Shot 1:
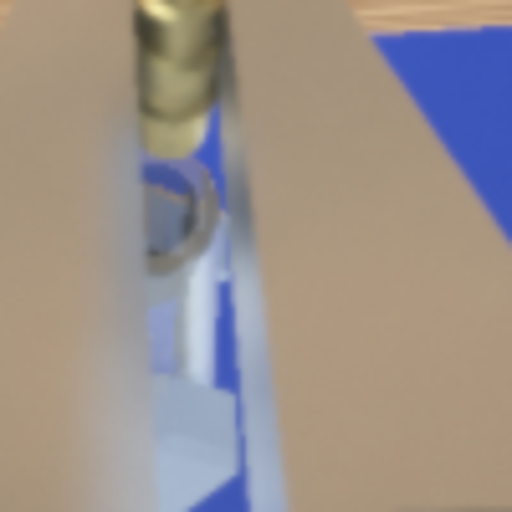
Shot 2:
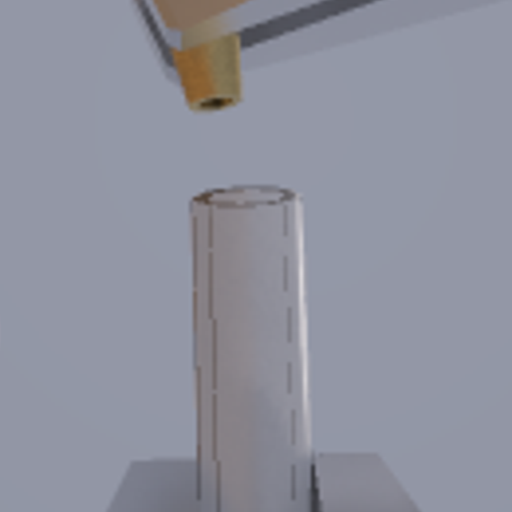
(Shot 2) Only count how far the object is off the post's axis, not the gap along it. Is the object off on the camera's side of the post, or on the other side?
the camera's side

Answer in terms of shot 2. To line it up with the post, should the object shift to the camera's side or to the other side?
the other side

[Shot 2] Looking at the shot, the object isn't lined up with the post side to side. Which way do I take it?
Left

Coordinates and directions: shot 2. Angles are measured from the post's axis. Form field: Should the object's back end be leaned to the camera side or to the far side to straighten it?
The back end should be leaned 2° to the camera side.

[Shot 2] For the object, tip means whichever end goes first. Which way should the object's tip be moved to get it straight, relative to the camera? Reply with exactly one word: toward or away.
away

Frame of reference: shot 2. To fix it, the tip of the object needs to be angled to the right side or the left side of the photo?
It needs to be angled to the left side.
